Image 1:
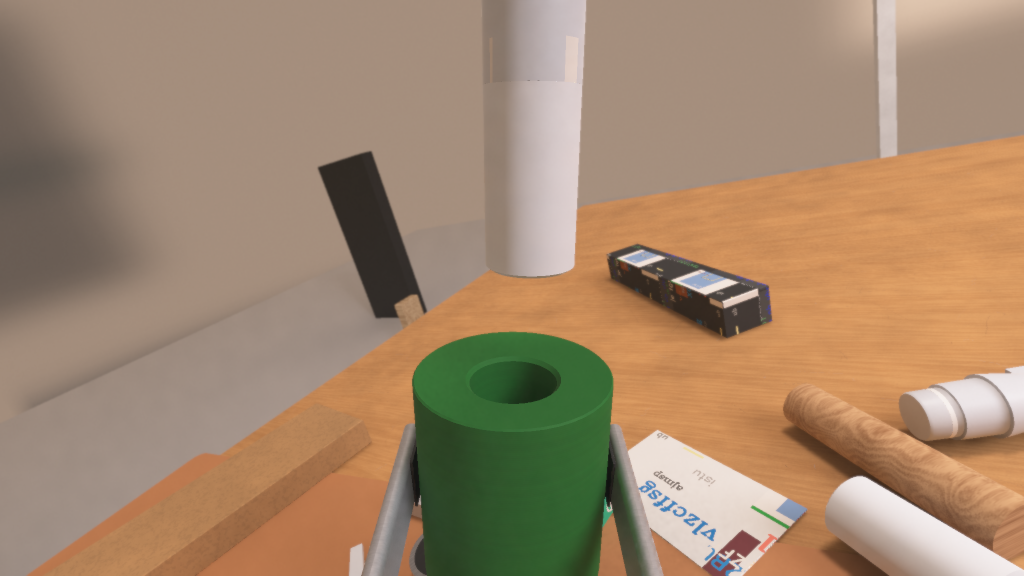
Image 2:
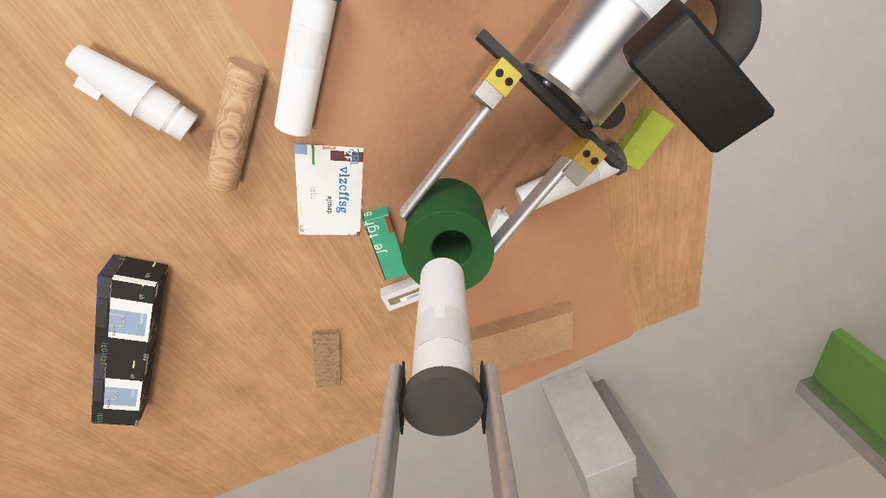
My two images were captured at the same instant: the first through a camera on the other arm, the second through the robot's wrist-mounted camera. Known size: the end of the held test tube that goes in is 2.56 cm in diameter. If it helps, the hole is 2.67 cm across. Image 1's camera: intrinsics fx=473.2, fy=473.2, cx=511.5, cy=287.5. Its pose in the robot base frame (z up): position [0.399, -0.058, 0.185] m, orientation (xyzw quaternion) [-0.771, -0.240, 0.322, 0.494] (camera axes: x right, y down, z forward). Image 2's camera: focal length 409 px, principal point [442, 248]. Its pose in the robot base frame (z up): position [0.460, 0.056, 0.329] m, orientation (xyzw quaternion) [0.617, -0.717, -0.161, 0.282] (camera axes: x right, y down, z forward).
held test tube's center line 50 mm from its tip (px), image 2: [442, 328]
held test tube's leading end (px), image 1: [529, 266]
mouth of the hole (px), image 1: [513, 377]
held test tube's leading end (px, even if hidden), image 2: [442, 276]
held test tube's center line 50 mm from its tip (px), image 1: [532, 79]
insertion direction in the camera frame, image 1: [0.00, 0.95, 0.32]
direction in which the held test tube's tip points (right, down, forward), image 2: [0.00, -0.45, 0.89]
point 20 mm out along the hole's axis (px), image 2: [452, 264]
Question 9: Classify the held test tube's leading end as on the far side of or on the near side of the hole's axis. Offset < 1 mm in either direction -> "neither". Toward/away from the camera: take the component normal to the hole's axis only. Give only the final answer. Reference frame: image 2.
neither
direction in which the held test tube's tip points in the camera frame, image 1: [0.00, 0.95, 0.32]
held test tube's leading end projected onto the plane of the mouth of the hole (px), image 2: [442, 250]
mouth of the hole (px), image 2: [451, 249]
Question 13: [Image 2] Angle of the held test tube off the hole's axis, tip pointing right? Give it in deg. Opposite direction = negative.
0
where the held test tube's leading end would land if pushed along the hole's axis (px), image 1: [528, 371]
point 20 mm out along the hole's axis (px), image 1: [513, 316]
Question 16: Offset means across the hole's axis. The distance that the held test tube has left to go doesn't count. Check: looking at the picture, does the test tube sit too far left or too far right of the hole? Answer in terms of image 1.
Too far right
